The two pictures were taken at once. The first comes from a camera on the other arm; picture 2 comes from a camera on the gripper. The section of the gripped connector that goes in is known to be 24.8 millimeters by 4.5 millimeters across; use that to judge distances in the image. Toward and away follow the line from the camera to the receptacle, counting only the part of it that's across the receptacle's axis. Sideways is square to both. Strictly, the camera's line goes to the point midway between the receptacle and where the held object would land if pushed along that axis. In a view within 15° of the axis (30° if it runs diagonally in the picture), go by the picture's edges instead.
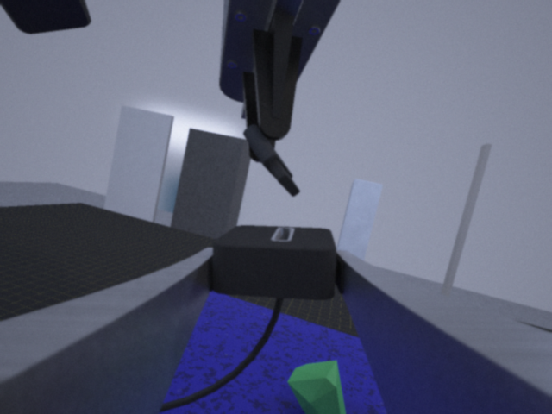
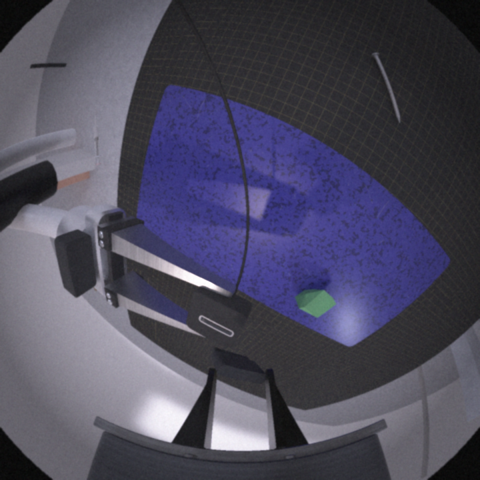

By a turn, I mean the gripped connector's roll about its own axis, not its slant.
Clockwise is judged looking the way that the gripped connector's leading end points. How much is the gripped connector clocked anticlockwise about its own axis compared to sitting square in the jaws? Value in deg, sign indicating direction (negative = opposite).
-24.8
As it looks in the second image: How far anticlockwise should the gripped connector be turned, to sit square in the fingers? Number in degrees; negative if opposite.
24.8
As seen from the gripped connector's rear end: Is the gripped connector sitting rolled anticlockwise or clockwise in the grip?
clockwise
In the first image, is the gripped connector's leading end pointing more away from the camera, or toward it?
toward
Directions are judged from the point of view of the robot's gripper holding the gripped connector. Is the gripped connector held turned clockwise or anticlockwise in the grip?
clockwise
